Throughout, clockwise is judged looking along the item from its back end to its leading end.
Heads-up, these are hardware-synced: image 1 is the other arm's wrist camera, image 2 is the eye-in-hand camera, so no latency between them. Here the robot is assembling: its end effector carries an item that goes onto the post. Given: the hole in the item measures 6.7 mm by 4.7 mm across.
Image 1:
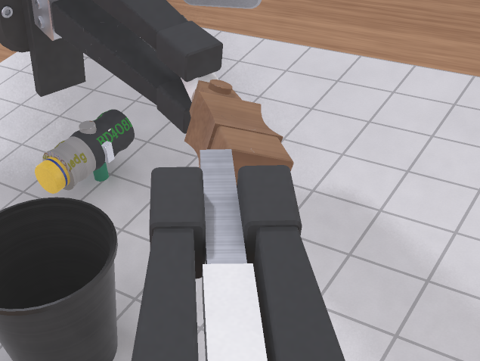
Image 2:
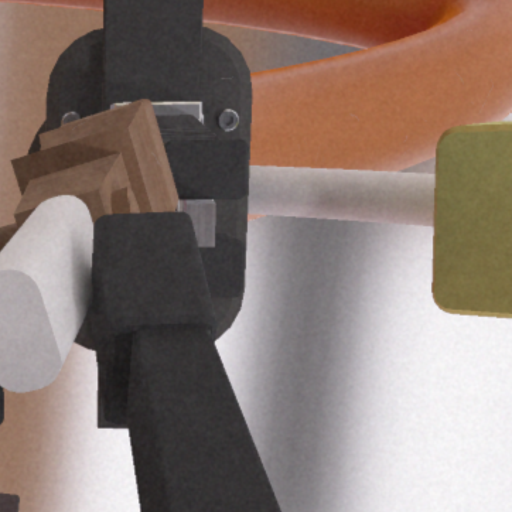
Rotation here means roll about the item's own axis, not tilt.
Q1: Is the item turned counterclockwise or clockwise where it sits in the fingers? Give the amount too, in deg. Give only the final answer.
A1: Counterclockwise, 17 degrees
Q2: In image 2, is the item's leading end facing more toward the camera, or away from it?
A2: Away
